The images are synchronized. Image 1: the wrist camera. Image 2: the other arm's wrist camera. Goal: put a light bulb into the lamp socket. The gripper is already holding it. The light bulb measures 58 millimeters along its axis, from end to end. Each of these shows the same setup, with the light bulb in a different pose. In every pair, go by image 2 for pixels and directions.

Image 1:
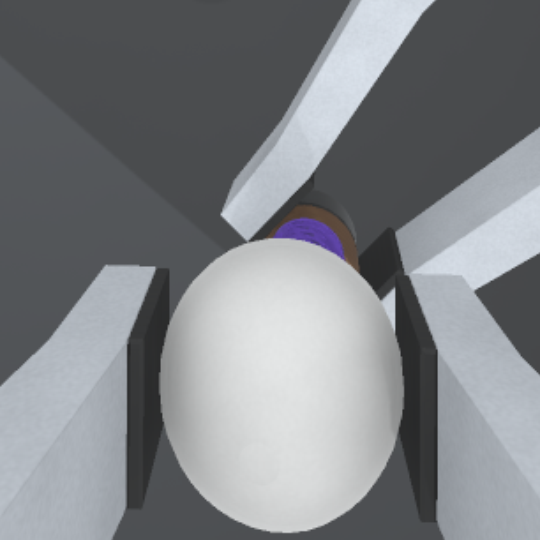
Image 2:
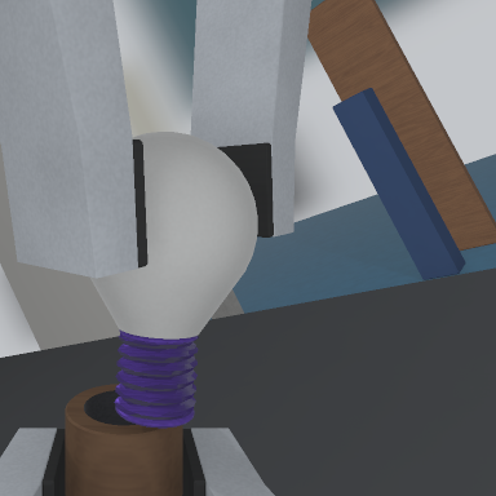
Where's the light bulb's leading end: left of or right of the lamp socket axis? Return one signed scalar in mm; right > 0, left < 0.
+6.6
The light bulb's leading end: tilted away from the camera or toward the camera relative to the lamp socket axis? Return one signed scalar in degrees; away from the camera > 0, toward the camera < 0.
-3
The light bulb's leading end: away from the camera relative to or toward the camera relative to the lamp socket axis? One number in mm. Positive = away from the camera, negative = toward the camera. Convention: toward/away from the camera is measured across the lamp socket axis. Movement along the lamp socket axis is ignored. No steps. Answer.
-8.3
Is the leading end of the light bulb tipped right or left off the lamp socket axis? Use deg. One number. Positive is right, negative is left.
-3
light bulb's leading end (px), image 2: [154, 412]
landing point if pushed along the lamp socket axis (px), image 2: [154, 424]

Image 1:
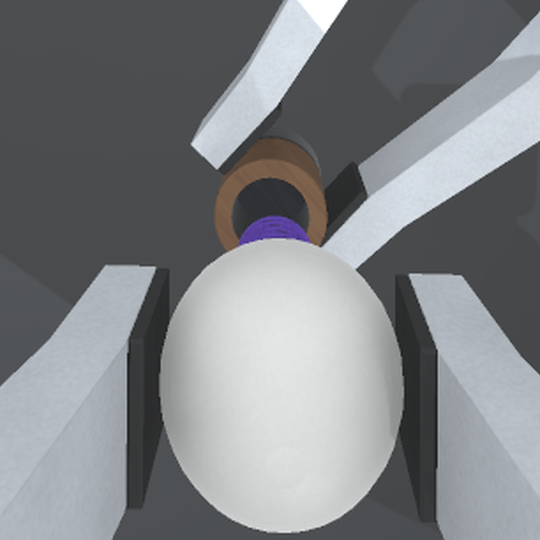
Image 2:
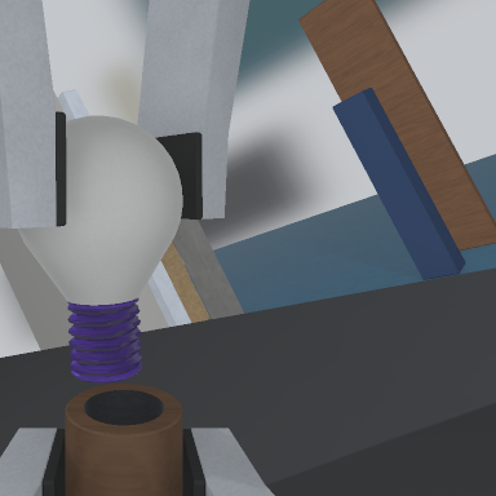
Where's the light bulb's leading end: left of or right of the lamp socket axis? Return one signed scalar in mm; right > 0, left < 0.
-4.0
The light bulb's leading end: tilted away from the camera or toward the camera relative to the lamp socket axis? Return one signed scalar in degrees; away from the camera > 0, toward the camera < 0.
0
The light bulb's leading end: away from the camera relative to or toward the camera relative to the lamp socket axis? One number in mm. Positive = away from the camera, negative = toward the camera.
+2.8
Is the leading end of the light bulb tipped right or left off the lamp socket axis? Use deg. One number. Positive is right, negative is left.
+3
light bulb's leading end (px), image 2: [106, 369]
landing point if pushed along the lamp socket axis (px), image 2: [106, 400]
